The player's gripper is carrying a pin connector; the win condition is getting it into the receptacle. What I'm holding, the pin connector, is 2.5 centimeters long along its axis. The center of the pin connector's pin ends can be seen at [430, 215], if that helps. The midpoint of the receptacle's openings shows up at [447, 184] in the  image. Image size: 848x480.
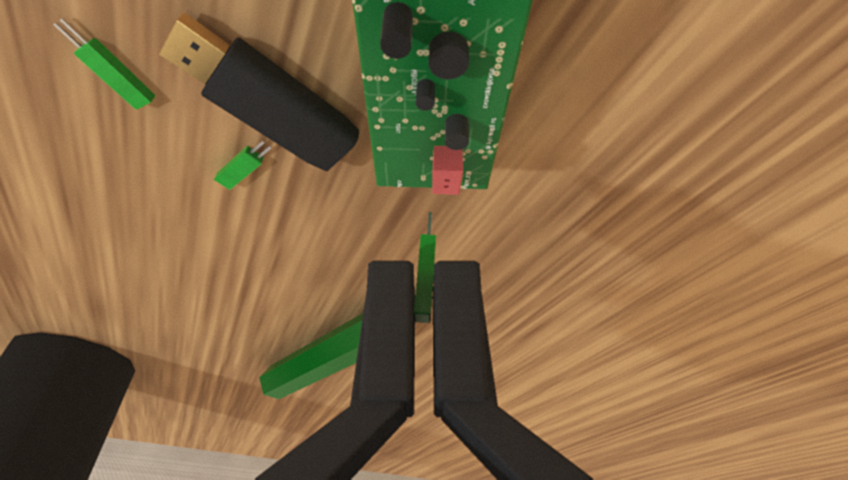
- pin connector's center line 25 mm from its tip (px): [422, 316]
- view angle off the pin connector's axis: 58.4°
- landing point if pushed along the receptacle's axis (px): [430, 190]

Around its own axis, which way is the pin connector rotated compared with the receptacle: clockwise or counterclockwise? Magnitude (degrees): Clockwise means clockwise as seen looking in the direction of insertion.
Unclear from this view: probably between 4.0° clockwise and 25.0° counterclockwise. I'd look again from closer, or from another side.

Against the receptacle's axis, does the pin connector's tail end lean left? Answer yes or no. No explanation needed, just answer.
yes

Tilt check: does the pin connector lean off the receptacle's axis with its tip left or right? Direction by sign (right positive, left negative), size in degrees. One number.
2.7

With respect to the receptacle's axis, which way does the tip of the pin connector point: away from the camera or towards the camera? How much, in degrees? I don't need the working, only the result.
towards, 0.1°

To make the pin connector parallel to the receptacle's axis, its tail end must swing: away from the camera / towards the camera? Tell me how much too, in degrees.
towards, 0.1°

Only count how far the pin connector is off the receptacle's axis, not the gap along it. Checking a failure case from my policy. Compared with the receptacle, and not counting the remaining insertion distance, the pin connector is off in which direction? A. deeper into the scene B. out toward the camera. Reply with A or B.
A
